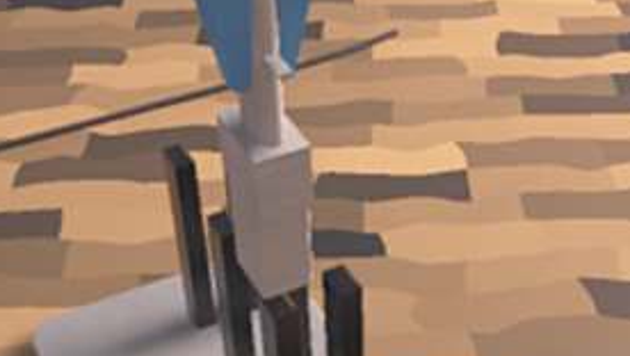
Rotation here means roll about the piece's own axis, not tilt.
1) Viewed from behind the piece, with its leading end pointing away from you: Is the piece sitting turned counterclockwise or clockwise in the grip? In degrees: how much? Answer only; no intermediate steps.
0°
